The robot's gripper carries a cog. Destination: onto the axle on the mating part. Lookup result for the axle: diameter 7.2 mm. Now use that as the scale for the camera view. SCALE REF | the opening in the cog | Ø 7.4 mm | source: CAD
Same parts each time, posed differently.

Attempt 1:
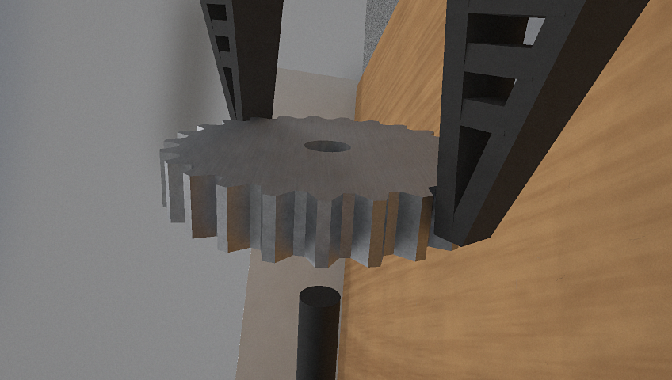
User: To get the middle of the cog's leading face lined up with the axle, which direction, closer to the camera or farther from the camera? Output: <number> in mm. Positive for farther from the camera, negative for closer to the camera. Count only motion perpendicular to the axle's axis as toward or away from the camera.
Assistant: 0.0
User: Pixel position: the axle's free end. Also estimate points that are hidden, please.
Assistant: [320, 296]
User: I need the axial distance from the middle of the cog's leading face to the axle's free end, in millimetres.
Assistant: 18.5

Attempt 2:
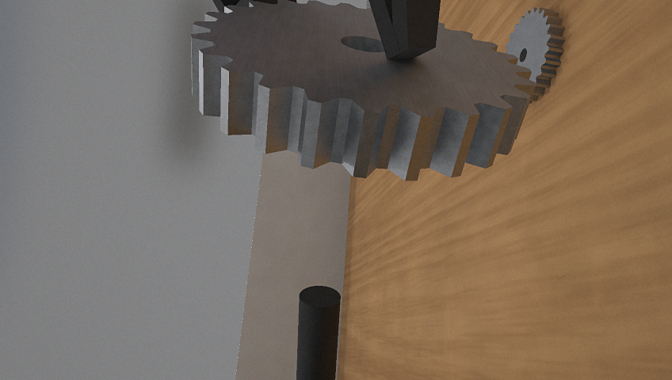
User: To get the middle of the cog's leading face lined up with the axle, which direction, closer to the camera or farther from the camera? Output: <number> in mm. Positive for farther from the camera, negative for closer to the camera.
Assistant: -2.9
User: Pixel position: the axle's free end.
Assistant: [320, 296]
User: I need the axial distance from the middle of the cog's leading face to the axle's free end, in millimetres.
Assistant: 34.4

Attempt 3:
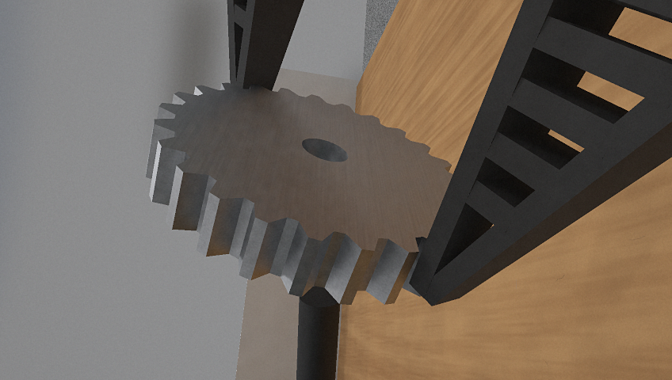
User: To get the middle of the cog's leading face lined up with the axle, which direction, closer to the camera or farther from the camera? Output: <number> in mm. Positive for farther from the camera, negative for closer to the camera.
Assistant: +0.6
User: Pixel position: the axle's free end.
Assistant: [320, 296]
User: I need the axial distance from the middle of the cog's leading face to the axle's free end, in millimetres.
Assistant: 18.7

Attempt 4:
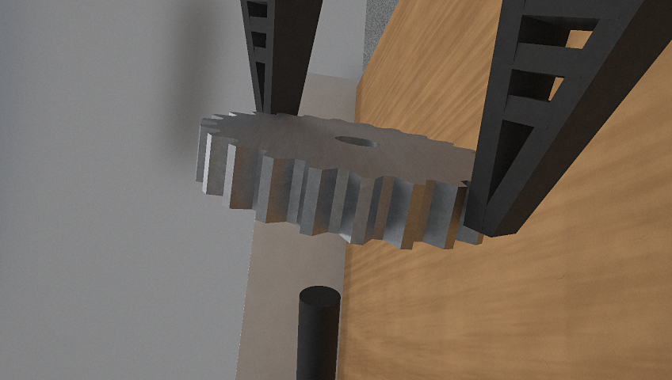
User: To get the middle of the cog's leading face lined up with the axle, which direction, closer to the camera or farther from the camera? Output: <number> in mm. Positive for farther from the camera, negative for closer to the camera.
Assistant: -2.9
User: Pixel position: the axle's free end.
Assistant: [320, 296]
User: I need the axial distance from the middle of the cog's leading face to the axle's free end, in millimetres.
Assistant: 18.8

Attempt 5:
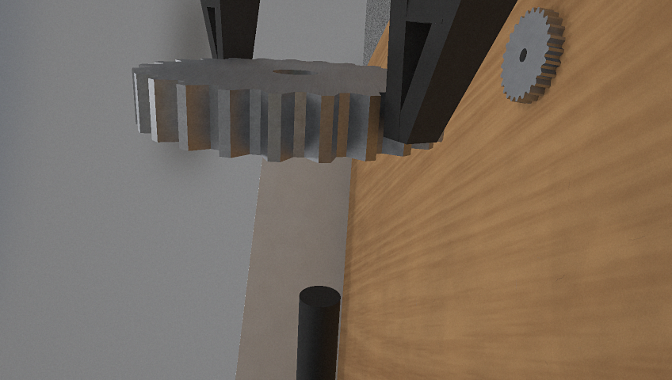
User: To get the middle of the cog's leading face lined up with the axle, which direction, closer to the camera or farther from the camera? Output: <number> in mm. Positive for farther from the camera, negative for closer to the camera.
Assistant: -7.5
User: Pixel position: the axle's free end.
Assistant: [320, 296]
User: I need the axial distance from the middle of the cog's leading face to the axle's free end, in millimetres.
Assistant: 28.8

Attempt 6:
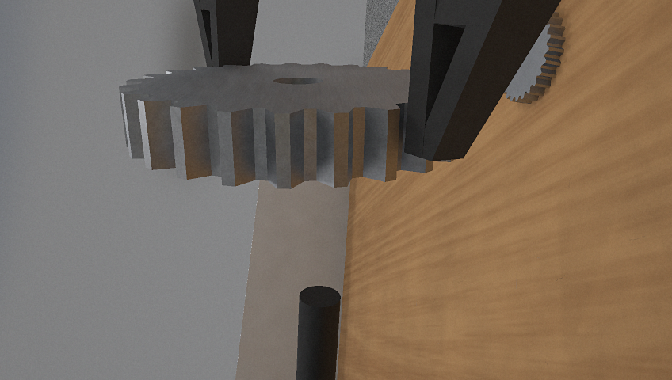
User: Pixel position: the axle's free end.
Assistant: [320, 296]
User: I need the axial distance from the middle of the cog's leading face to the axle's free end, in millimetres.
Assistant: 28.3
